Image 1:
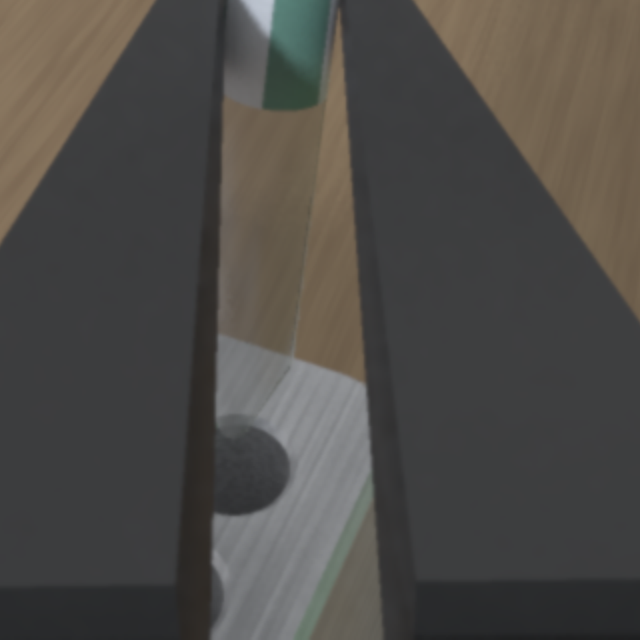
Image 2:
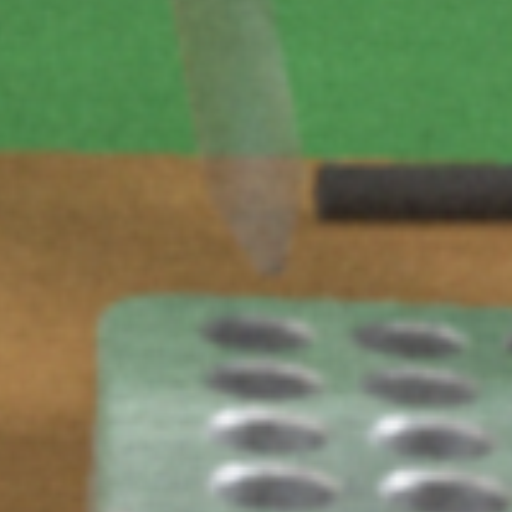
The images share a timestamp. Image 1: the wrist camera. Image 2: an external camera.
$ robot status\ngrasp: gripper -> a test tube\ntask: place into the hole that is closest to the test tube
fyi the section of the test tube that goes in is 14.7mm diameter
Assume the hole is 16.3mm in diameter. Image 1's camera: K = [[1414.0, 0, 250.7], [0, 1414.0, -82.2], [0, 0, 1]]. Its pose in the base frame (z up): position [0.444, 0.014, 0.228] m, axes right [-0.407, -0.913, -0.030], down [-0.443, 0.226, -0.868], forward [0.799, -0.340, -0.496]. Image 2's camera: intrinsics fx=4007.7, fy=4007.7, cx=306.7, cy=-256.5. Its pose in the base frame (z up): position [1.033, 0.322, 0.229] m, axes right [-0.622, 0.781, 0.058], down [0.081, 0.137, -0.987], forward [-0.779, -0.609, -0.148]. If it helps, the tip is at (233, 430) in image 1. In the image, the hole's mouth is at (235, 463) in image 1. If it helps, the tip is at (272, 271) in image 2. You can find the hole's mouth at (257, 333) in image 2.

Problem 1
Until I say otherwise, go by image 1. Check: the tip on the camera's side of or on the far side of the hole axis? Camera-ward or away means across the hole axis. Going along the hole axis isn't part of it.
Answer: camera's side
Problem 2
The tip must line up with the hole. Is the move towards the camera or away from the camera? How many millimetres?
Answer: away, 2 mm
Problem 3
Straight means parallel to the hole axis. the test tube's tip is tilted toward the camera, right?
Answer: yes
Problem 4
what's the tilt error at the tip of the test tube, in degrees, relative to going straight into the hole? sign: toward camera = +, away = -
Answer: +11°
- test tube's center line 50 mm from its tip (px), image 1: (268, 119)
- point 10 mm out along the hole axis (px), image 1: (233, 417)
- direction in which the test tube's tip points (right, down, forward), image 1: [-0.10, 0.94, 0.32]
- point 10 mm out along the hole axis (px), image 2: (261, 268)
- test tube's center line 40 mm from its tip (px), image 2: (224, 12)
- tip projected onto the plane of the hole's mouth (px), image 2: (268, 332)
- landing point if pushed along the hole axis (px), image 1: (235, 474)
